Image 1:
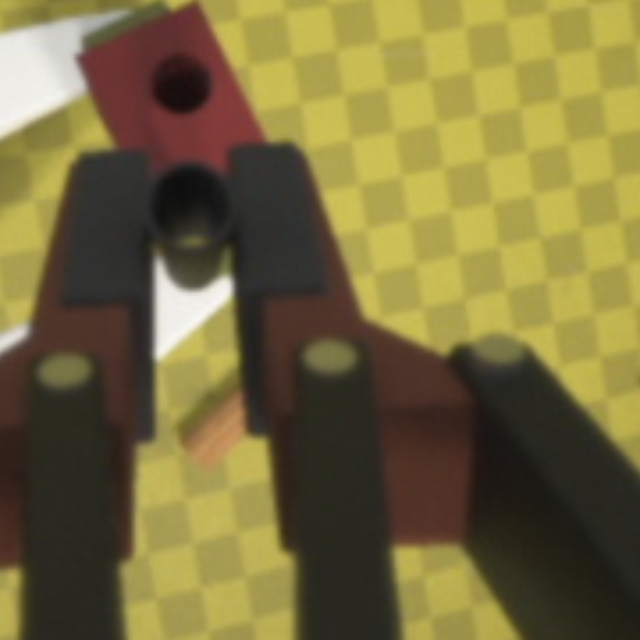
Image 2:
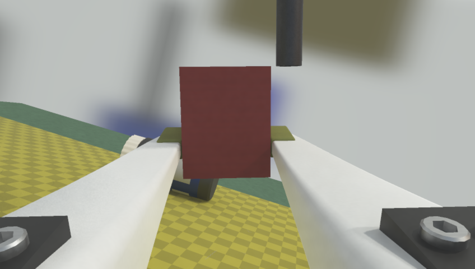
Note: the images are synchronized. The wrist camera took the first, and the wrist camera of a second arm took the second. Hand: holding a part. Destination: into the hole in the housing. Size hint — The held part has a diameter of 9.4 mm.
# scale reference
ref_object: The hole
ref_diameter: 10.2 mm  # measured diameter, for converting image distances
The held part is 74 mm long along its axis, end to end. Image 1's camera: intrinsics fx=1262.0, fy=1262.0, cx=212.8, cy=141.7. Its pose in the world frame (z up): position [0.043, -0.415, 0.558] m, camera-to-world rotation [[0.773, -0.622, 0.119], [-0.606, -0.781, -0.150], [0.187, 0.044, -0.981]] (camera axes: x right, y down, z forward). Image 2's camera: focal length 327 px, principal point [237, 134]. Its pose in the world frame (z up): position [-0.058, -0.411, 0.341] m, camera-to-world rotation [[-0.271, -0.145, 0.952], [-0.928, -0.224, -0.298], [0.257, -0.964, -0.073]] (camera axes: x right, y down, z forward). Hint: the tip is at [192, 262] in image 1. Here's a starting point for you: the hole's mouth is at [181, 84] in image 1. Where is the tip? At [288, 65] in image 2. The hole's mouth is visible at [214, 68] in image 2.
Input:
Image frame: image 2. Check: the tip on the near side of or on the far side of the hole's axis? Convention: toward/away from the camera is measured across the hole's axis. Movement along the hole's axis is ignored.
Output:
Near side

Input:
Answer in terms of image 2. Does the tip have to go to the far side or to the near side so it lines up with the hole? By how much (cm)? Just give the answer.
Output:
Far side, 0.89 cm

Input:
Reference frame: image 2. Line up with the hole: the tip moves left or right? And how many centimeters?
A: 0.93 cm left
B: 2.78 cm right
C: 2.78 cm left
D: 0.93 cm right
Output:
C

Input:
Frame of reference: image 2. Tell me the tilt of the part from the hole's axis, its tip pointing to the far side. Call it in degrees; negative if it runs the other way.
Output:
0

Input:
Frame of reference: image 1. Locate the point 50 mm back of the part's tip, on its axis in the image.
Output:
[191, 229]

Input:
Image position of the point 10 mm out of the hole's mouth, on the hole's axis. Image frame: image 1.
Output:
[180, 70]

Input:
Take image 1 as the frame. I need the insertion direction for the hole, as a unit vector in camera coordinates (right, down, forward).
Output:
[-0.01, 0.17, 0.98]

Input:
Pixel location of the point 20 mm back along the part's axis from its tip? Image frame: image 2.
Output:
[289, 8]

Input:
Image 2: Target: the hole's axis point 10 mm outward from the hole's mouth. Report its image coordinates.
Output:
[214, 42]

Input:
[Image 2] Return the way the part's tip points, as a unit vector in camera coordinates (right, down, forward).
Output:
[0.01, 0.99, 0.15]

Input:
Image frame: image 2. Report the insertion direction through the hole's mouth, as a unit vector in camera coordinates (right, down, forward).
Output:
[0.01, 0.99, 0.15]

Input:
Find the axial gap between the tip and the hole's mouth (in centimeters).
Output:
0.01 cm

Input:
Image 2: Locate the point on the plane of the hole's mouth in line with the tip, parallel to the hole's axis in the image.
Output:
[288, 66]

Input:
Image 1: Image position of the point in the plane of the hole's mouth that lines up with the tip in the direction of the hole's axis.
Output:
[192, 263]
